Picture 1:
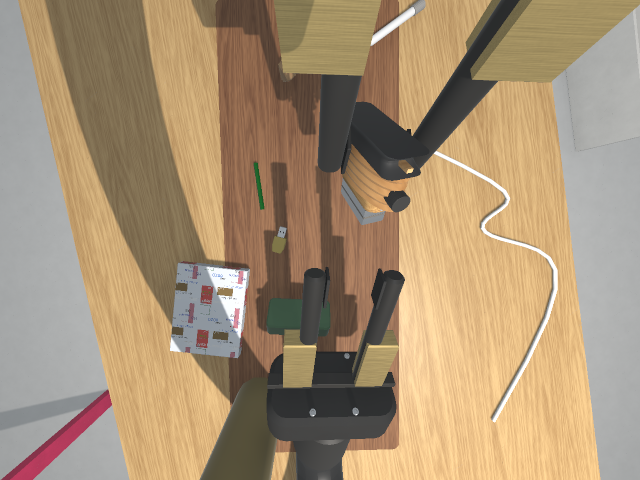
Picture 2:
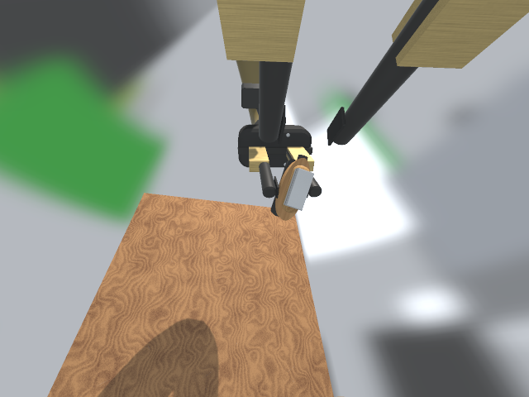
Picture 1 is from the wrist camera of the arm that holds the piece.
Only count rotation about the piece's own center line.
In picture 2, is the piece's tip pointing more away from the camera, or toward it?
toward
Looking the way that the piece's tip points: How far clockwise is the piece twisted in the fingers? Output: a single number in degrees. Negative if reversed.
-19
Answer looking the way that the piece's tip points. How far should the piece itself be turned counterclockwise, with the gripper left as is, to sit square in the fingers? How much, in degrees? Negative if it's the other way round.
-19
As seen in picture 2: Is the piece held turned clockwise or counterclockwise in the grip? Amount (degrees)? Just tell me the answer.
19 degrees clockwise
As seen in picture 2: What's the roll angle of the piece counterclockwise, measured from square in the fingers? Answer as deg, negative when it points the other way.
-19
